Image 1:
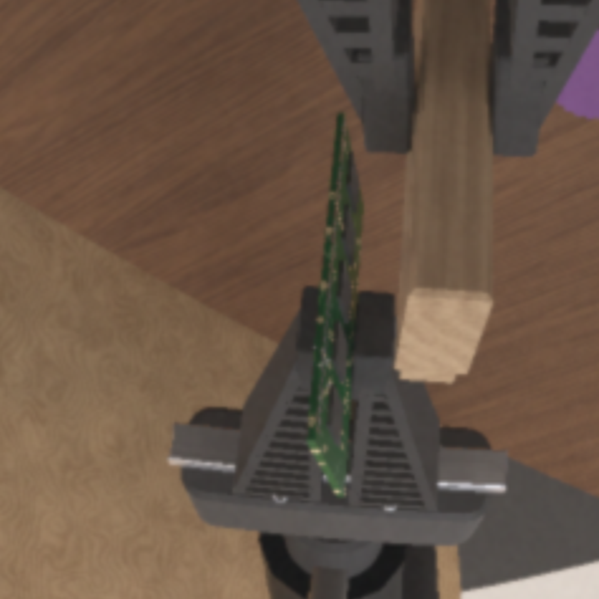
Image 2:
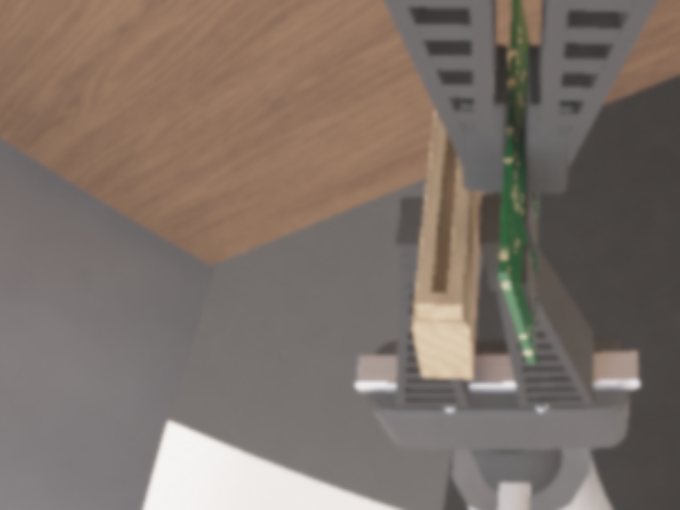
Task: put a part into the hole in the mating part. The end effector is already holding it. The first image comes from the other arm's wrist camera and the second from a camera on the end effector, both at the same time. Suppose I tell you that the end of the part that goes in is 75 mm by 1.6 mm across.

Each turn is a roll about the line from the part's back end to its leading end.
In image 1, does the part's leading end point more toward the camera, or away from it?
Toward
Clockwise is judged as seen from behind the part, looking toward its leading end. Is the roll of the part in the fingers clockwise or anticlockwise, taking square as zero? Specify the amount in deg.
Clockwise, 1 degree
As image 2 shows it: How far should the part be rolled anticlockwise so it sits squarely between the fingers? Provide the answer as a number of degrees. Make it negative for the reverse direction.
+1
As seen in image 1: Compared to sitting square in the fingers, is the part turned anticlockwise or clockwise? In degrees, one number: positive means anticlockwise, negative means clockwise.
+1
